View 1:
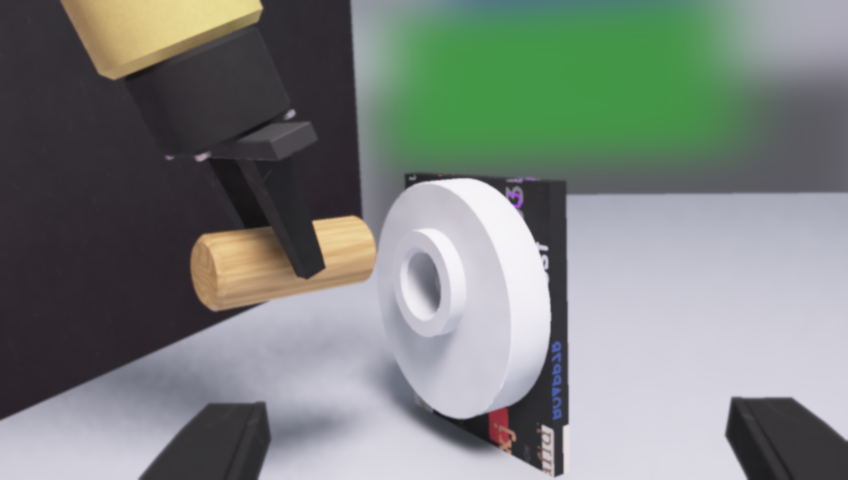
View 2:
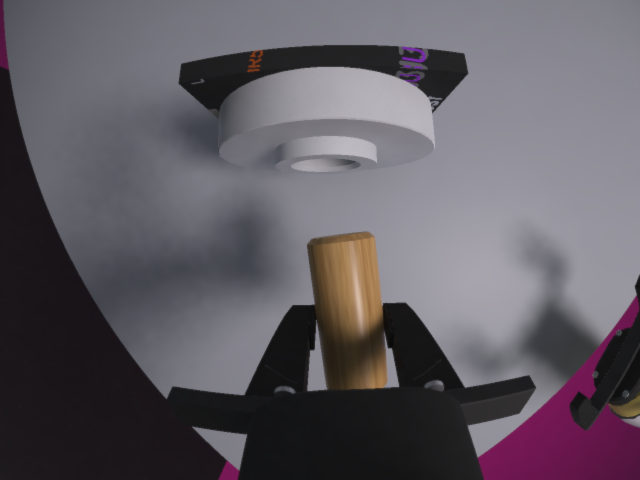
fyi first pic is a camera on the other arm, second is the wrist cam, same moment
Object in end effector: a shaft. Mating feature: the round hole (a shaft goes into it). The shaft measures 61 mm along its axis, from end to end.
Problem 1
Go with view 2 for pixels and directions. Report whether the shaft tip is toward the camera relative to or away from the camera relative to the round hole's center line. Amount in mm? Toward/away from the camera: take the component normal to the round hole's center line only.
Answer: 18.4 mm toward
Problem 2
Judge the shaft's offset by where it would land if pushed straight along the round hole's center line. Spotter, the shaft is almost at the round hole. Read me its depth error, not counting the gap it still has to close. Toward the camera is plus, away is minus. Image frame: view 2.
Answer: +18.4 mm
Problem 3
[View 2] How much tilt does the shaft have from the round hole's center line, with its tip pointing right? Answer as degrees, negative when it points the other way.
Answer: -6
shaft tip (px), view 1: (360, 249)
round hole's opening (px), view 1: (420, 284)
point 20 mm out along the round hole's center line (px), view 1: (376, 291)
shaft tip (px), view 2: (340, 234)
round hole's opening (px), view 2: (326, 165)
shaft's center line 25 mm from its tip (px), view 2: (348, 302)
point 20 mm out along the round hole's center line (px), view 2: (327, 212)
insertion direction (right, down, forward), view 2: [-0.02, -1.00, -0.05]
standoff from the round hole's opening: 28.8 mm
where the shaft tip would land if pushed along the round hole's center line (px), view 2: (338, 156)
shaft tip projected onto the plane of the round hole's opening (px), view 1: (424, 240)
